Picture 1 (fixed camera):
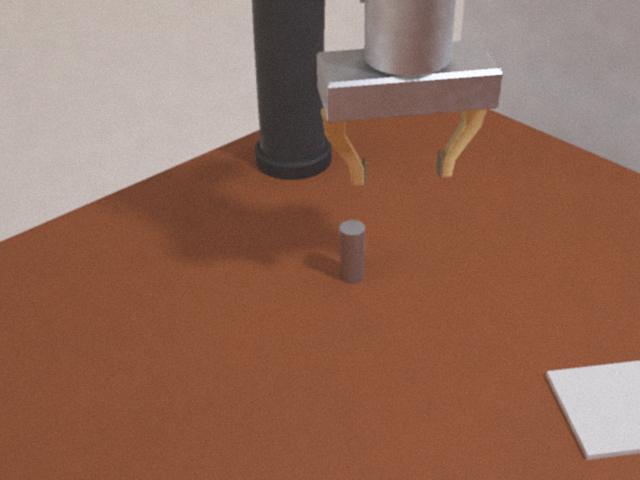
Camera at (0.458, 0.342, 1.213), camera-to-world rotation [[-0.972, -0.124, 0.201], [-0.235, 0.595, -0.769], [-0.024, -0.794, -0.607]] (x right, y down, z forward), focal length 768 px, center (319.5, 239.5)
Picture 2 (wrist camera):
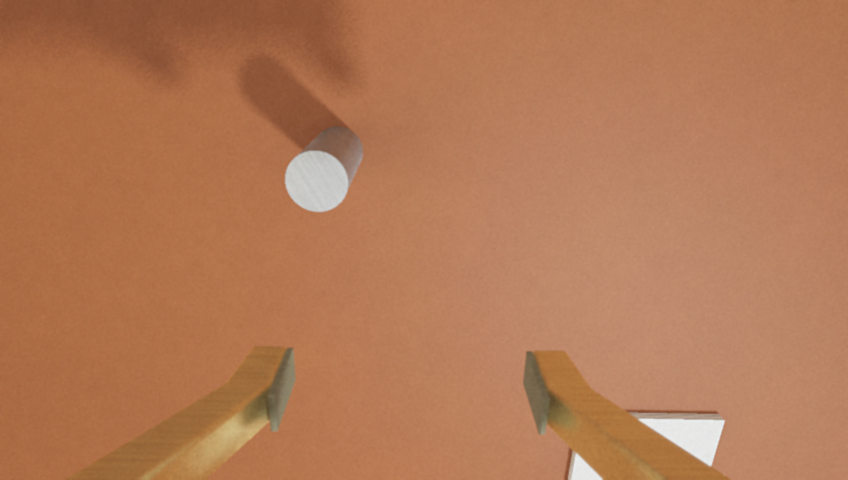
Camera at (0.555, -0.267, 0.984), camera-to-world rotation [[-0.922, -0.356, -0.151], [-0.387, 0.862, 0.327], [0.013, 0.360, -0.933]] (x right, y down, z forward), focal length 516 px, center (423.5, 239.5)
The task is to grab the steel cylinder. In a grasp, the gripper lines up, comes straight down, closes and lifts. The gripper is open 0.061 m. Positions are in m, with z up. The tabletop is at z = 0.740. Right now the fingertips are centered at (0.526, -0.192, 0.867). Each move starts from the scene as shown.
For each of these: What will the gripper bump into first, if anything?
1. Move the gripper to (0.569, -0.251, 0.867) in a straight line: Nothing
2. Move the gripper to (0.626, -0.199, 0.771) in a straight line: The steel cylinder
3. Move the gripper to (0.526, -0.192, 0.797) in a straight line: Nothing
